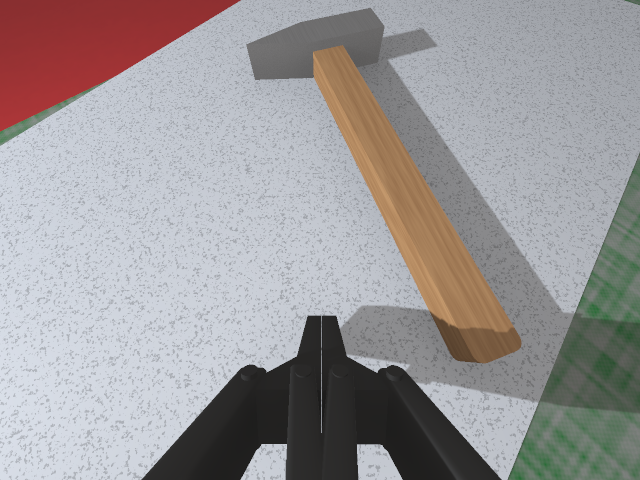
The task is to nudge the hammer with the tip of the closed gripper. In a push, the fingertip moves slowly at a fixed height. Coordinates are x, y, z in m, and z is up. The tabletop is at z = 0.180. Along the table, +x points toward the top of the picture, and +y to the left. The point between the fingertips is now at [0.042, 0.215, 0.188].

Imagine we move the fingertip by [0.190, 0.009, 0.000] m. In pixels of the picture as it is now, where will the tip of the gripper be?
[308, 53]

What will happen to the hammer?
It slides, and turns clockwise by about 15° (seen from above).
